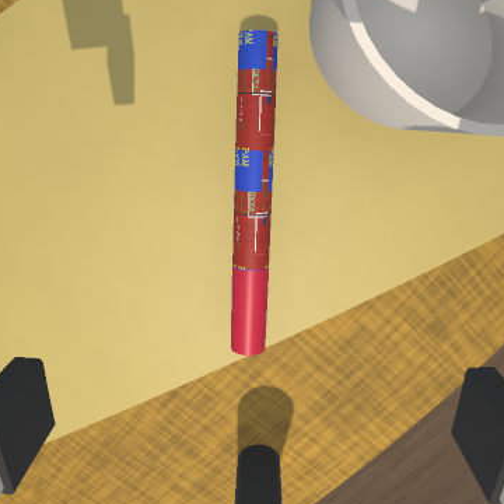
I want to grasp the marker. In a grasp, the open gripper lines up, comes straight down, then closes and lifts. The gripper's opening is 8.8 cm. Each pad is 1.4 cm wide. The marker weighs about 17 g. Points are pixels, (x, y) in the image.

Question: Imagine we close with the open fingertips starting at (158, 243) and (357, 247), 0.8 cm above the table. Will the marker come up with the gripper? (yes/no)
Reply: yes
